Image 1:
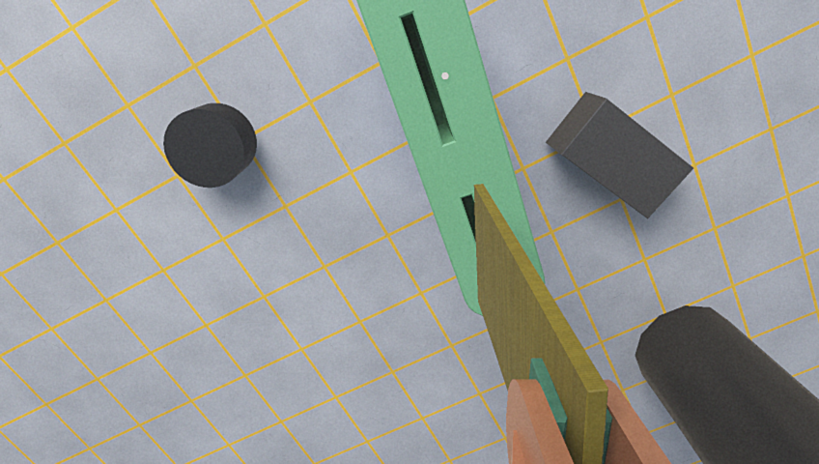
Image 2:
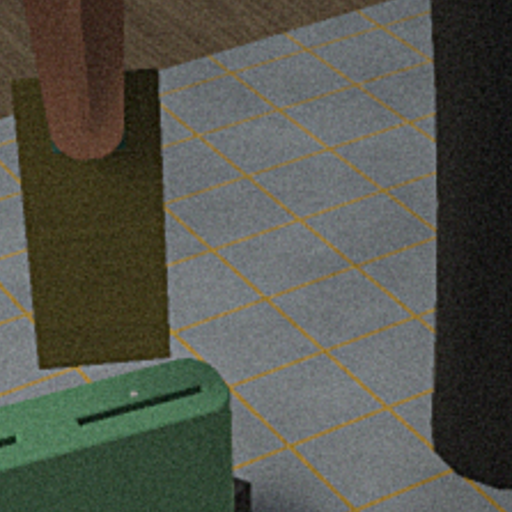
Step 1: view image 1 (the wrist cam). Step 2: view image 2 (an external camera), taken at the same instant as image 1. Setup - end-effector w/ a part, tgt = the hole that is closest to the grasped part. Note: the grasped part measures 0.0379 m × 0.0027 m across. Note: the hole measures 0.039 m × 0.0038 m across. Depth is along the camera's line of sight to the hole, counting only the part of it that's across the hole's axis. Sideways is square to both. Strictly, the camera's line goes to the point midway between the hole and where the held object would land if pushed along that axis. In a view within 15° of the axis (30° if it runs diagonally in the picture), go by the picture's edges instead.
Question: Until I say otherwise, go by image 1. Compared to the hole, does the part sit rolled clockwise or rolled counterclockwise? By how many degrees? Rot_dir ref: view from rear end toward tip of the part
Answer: Clockwise, 15 deg

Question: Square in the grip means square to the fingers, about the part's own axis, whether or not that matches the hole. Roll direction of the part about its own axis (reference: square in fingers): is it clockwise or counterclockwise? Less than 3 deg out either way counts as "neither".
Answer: Counterclockwise

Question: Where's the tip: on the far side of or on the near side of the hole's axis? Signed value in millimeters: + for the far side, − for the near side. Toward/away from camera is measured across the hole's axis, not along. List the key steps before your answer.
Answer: Image 1: tip at [480, 245], hole at [483, 248]
Image 2: tip at [104, 362], hole at [140, 404]
Let g be the gap along the axis, d the offset away from image 1's camera, and s the offset to the right in image 1
s ≈ -0.6 mm
In image 1 it looks -1.3 mm out along the axis: 0.42 g + 0.91 d = -1.3
In image 2 it looks 12.7 mm out along the axis: 0.8 g + 0.21 d + 0.56 s = 12.7
Solving: g = 19.0 mm, d = -10.2 mm
So: -10.2

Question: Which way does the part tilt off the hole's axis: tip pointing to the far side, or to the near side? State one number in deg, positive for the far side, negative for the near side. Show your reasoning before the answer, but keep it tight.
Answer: Tip at [480, 245]
50 mm back along its center line: [521, 342]
If it were straight, that would be at [515, 339]
The difference has a component of 4.6 px to the far side
At about 4.1 px/mm, that's 4.6 / 4.1 = 1.1 mm
Its rear end leans asin(1.1 / 50) = 1° that way, so its tip points to the near side
So: -1

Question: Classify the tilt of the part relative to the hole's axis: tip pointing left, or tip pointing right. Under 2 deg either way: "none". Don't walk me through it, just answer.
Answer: none

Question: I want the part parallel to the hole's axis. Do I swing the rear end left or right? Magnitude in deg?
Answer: Left, 1 deg

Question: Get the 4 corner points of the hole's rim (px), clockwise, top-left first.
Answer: [461, 198], [472, 194], [504, 294], [494, 298]

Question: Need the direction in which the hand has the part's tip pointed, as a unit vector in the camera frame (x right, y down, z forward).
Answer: [-0.04, -0.38, 0.93]

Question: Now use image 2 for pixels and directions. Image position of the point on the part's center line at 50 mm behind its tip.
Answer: [93, 206]

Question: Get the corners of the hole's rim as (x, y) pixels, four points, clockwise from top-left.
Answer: [76, 417], [199, 384], [204, 390], [80, 424]

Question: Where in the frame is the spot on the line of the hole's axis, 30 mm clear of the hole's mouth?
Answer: [134, 319]

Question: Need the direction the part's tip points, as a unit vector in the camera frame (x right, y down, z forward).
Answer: [0.02, 0.75, 0.66]

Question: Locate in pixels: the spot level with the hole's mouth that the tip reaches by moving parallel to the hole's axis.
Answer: [109, 414]

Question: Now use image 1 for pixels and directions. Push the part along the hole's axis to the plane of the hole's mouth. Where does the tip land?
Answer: [472, 222]

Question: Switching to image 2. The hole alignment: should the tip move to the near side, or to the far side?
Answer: Far side

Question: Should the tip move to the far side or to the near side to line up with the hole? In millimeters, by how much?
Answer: Far side, 4.1 mm
